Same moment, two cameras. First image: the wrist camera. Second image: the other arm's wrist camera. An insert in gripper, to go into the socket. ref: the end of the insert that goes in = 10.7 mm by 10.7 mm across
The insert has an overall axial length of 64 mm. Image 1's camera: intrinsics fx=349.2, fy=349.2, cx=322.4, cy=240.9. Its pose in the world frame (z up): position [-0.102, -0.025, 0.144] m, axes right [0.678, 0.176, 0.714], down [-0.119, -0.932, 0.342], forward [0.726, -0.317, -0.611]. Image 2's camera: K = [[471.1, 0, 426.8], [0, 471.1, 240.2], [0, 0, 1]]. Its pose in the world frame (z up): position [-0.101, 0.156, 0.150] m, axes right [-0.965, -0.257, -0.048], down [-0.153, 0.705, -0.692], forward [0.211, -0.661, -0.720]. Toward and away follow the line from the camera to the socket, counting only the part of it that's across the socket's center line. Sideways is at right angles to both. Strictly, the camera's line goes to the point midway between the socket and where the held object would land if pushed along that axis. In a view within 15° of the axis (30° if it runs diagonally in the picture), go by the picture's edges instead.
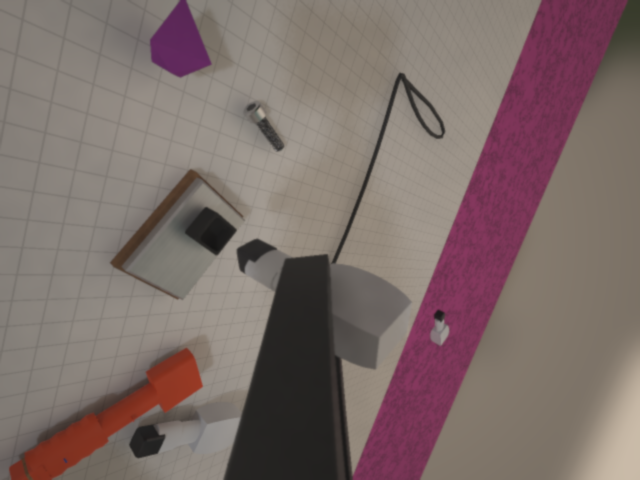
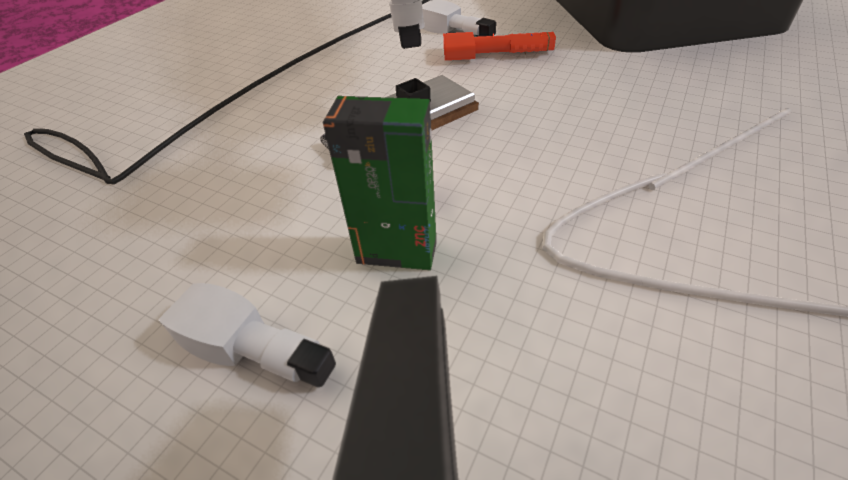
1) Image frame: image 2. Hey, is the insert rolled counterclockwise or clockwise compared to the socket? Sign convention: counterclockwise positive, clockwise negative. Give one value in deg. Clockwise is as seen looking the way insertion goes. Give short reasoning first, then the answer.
Across its tip, its midline runs from [402, 45] to [420, 42]
Matched to the socket, that would run from [404, 47] to [419, 41]
So it's rolled about 34° clockwise
So: -34
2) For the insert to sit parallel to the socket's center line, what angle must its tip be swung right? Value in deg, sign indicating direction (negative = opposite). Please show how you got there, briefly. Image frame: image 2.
Tip at [411, 44]
20 mm back along its center line: [405, 3]
If it were straight, that would be at [408, 3]
The difference has a component of 3.1 px left
At about 2.03 px/mm, that's 3.1 / 2.03 = 1.5 mm
Its tail end leans asin(1.5 / 20) = 4° that way, so its tip points right
So: -4
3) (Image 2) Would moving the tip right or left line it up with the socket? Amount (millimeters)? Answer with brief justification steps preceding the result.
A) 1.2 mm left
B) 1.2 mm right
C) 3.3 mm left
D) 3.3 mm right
Tip at [411, 44], socket at [412, 86]
Gap along the axis ≈ 24.3 mm
Pushed straight in, it lands at [414, 87]
Its miss has a component of 2.1 px right
Scale that way ≈ 1.78 px/mm
Offset = 2.1 / 1.78 = 1.2 mm
So: A
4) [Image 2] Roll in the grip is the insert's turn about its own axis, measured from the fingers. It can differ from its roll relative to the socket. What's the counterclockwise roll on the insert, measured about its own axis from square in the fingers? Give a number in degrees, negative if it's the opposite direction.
-9
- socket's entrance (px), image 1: [217, 234]
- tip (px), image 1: [247, 253]
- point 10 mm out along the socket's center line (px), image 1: [230, 243]
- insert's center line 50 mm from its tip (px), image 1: [354, 312]
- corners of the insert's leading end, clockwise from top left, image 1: [235, 248], [255, 238], [258, 258], [239, 269]
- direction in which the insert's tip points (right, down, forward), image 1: [-0.77, -0.34, 0.55]
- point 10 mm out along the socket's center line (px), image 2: [411, 69]
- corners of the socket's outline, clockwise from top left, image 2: [397, 85], [415, 78], [427, 86], [409, 93]
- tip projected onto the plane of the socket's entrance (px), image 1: [214, 232]
